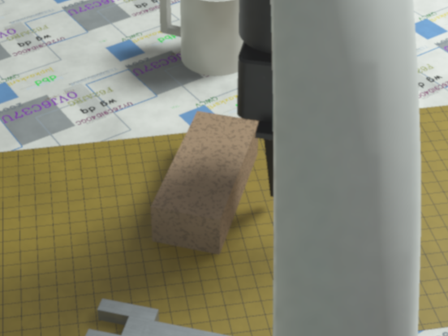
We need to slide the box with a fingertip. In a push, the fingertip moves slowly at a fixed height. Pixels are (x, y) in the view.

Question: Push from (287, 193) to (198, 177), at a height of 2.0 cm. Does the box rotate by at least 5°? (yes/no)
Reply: no
